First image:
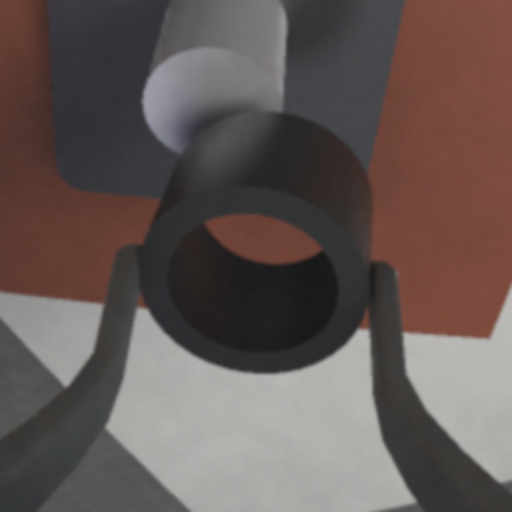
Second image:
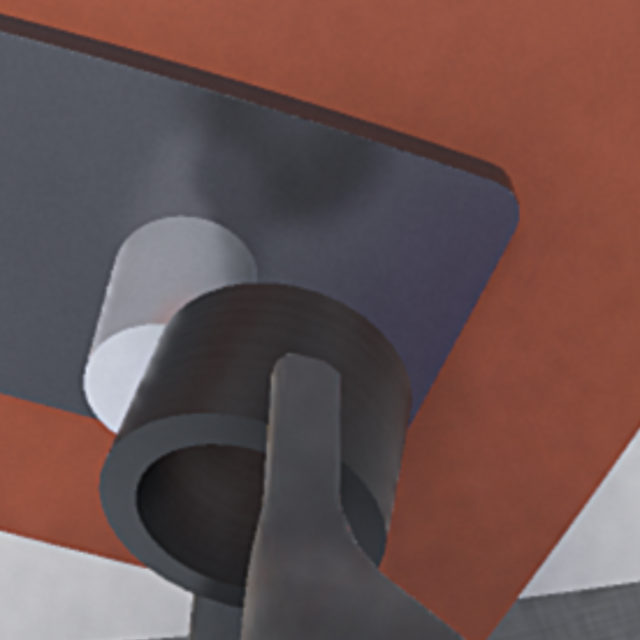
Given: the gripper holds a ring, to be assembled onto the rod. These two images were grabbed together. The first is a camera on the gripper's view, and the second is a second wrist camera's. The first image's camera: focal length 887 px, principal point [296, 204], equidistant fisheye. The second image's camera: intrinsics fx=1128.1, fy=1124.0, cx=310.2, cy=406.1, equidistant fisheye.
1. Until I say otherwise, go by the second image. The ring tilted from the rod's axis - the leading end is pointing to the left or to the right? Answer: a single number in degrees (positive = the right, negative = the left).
9
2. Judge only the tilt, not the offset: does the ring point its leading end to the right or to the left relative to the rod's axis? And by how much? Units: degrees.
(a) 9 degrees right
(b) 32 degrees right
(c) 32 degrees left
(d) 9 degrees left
a
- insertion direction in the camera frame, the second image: [0.02, -0.65, 0.76]
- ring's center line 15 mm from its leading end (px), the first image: [256, 265]
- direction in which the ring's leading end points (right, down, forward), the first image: [0.09, -0.52, 0.85]
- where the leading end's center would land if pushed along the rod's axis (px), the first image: [272, 178]
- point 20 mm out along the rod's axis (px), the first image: [197, 205]
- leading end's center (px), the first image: [271, 202]
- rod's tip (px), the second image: [165, 390]
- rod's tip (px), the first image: [212, 107]
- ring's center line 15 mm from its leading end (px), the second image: [250, 487]
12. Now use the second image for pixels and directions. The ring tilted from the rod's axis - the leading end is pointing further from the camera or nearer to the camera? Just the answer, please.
nearer
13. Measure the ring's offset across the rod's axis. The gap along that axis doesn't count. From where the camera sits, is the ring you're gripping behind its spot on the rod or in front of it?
In front
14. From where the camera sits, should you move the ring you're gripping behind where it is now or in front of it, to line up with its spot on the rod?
Behind
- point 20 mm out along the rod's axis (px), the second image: [143, 516]
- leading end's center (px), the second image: [281, 386]
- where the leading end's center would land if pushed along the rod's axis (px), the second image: [283, 356]
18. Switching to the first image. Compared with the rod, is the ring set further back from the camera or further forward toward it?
Further back
